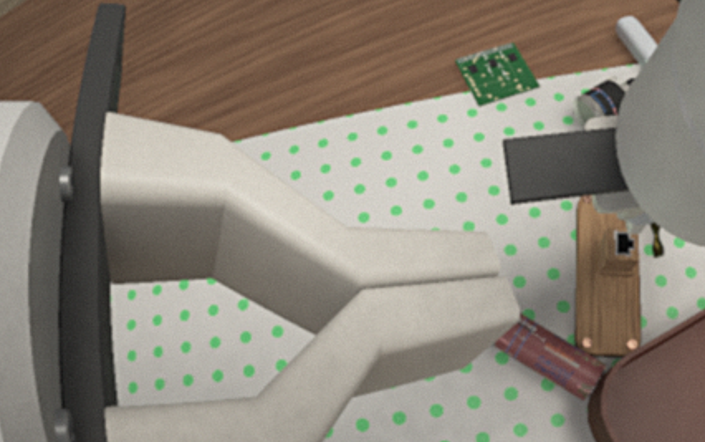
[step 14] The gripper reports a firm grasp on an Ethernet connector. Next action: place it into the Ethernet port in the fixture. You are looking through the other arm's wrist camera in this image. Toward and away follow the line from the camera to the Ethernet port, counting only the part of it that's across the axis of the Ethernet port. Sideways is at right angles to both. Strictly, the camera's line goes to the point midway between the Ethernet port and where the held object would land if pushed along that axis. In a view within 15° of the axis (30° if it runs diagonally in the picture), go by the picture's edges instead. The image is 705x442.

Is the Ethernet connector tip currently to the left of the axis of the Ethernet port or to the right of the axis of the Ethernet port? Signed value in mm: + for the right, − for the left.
-0.9
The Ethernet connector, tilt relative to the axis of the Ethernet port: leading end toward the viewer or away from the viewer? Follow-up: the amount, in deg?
Can't tell exactly from this view: probably between 19° toward and 18° away. A closer look or another angle would help.
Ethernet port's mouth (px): x=622, y=243
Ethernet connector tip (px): x=631, y=223
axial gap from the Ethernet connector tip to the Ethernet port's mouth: 20.7 mm
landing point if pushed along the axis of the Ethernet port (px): x=622, y=241
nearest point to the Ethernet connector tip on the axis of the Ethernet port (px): x=632, y=225
